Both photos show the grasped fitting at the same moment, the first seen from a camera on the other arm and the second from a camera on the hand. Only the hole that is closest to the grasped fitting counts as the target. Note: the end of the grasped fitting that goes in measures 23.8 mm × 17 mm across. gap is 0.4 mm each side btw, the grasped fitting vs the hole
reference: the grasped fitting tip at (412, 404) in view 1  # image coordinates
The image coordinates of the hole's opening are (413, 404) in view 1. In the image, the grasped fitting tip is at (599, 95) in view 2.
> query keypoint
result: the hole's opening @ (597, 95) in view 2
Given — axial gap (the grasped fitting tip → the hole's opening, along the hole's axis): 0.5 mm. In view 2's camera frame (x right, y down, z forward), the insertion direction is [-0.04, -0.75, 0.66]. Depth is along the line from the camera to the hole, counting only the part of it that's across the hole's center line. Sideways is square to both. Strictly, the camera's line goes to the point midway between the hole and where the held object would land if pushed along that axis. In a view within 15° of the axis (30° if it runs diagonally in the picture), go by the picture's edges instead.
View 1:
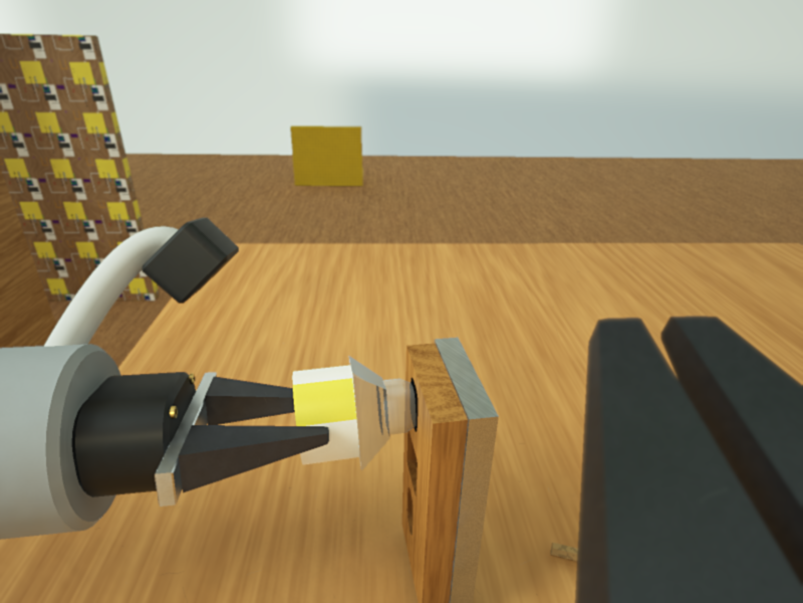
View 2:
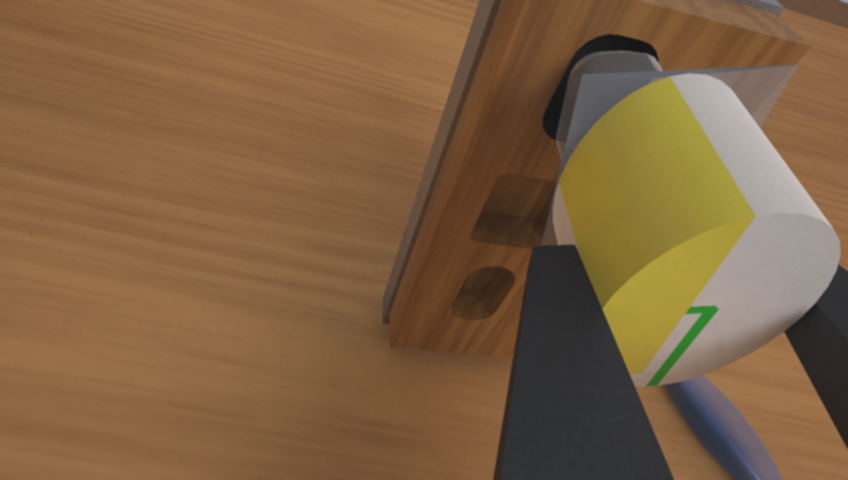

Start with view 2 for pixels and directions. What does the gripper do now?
Twist the grasped fitting 16 deg clockwise, as seen from its back end. Then guide it straight in.
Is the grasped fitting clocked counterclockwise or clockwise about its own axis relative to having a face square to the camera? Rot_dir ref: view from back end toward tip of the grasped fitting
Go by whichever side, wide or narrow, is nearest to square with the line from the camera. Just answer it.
clockwise
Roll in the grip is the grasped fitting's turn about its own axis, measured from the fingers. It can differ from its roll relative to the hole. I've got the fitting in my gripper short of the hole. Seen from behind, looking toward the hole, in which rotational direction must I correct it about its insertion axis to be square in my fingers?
Clockwise
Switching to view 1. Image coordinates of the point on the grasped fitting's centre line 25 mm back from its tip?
(358, 410)
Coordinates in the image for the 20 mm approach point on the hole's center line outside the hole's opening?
(370, 408)
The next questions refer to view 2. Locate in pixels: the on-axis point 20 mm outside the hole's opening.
(628, 158)
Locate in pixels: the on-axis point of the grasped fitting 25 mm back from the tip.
(636, 181)
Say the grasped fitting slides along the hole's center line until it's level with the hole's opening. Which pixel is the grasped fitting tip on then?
(598, 93)
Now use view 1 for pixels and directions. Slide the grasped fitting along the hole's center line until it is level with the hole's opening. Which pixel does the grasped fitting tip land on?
(413, 404)
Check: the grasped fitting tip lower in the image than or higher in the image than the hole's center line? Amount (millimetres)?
higher, 0.3 mm
